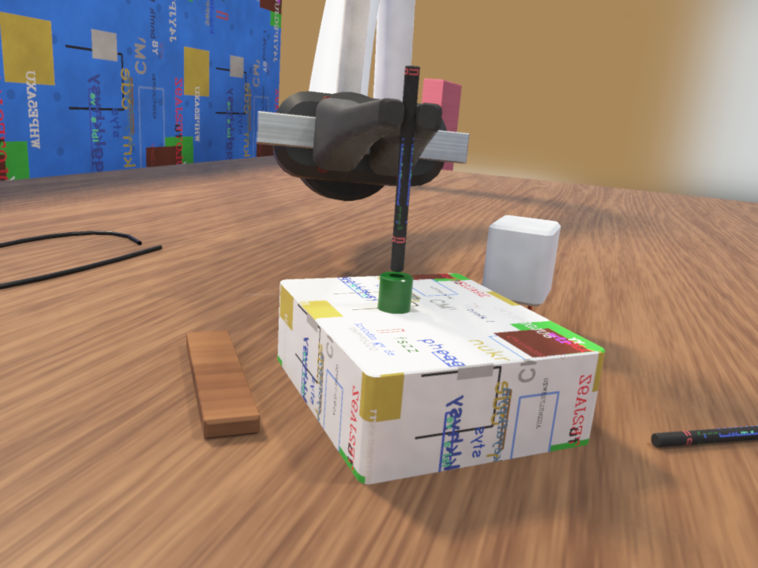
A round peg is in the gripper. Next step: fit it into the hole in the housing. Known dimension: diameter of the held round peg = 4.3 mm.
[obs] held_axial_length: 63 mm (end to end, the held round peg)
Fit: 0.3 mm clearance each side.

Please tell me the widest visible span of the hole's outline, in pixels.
15 px
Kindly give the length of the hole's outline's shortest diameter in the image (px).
4 px
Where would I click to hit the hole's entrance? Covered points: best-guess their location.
(396, 275)
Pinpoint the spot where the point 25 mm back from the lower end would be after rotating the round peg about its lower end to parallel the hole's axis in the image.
(403, 193)
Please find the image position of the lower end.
(396, 270)
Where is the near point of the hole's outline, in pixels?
(396, 277)
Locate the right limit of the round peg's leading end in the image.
(403, 270)
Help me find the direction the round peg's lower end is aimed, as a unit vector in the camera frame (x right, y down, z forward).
[-0.06, 0.92, 0.38]
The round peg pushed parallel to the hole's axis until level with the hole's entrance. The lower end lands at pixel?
(396, 275)
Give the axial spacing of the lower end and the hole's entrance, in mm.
2 mm
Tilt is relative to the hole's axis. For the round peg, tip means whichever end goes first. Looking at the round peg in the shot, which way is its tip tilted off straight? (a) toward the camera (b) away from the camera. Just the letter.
b
